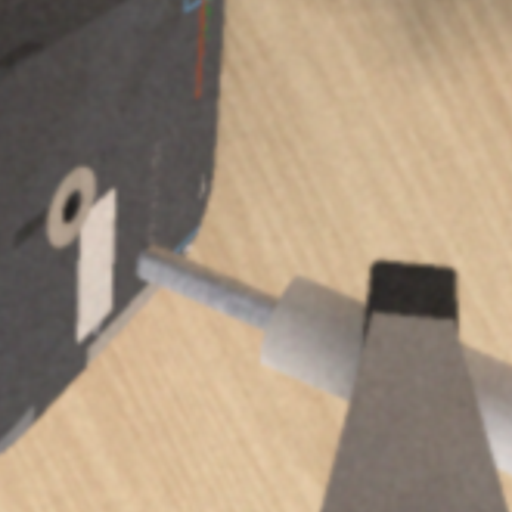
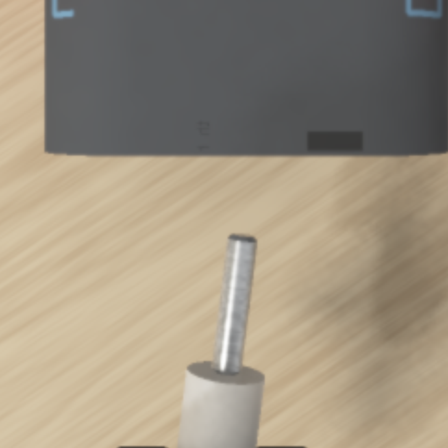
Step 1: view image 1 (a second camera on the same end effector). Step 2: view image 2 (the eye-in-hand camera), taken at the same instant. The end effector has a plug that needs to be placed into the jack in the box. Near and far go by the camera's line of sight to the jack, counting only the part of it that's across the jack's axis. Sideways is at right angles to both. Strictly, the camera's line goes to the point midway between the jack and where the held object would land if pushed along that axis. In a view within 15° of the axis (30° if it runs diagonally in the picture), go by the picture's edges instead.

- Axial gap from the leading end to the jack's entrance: 11.3 mm
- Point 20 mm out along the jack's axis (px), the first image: (221, 251)
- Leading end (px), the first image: (142, 258)
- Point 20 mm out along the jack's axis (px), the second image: (259, 298)
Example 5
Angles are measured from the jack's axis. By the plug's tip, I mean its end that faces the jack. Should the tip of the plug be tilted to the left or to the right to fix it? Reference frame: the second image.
The tip should be tilted to the left.
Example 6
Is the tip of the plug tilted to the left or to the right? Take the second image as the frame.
The tip is tilted to the right.
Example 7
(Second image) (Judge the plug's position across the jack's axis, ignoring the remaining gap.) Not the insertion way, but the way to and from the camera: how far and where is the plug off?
2.6 mm too close to the camera
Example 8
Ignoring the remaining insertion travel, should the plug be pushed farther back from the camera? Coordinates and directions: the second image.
Yes.
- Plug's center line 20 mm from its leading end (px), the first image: (297, 325)
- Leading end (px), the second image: (243, 234)
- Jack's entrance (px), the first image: (71, 206)
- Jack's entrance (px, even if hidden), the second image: (259, 147)
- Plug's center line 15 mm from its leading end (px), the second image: (228, 349)
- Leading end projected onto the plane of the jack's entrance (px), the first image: (58, 233)
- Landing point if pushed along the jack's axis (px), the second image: (243, 148)
